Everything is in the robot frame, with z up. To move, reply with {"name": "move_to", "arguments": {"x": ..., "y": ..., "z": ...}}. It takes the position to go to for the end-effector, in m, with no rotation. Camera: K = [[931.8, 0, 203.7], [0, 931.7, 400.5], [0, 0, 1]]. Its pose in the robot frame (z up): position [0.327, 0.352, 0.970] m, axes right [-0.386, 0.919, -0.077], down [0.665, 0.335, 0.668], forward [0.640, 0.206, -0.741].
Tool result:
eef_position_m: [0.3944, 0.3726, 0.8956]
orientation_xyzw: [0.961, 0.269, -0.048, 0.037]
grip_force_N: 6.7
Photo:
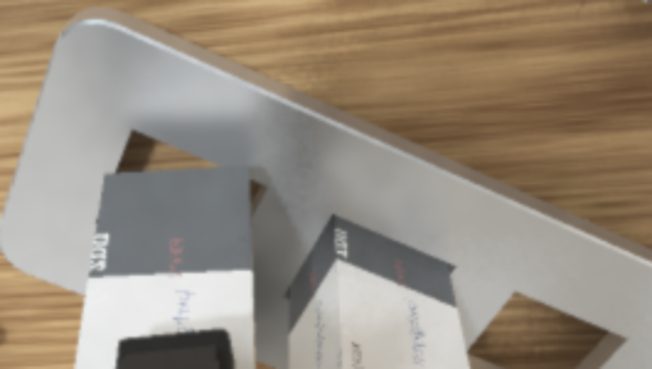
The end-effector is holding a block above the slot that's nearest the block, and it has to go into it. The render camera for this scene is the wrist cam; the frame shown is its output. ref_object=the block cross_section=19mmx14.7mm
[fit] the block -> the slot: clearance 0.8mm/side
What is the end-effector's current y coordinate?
0.3726 m
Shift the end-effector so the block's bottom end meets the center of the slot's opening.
{"name": "move_to", "arguments": {"x": 0.3973, "y": 0.3728, "z": 0.8888}}
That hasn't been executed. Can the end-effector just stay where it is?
{"name": "move_to", "arguments": {"x": 0.3944, "y": 0.3726, "z": 0.8956}}
